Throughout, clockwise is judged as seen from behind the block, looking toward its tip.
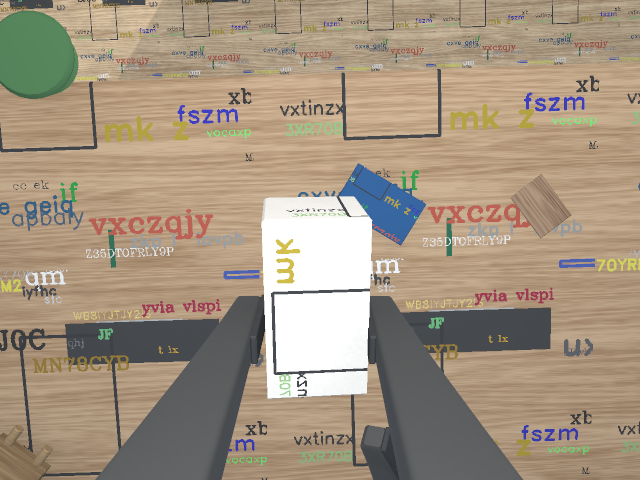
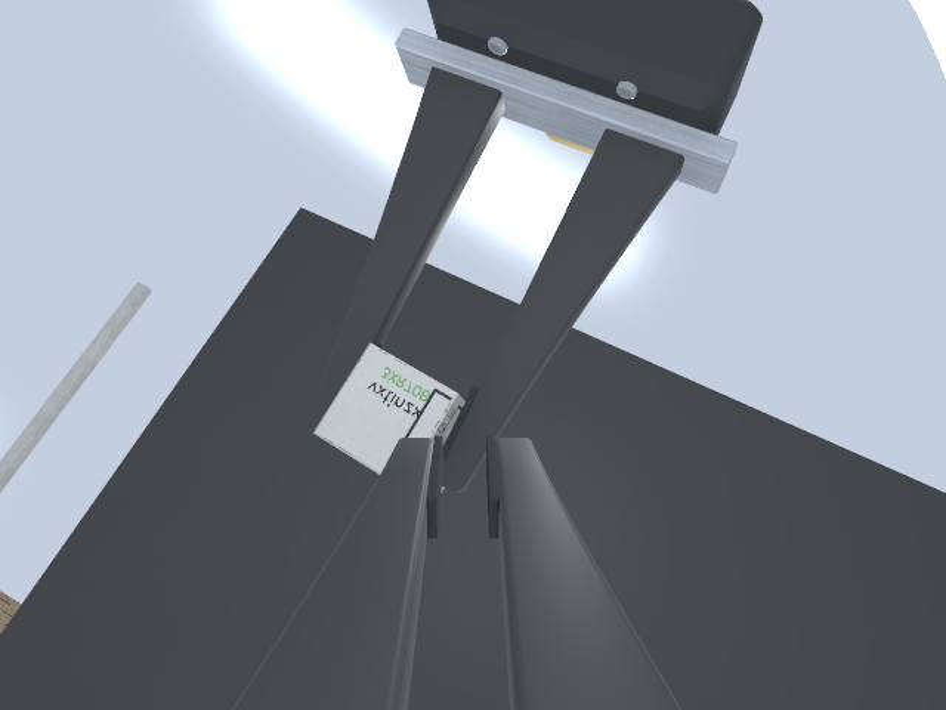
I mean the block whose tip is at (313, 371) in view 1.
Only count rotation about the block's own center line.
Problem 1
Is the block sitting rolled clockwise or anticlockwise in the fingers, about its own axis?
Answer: anticlockwise
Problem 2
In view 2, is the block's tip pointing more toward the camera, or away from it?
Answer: toward
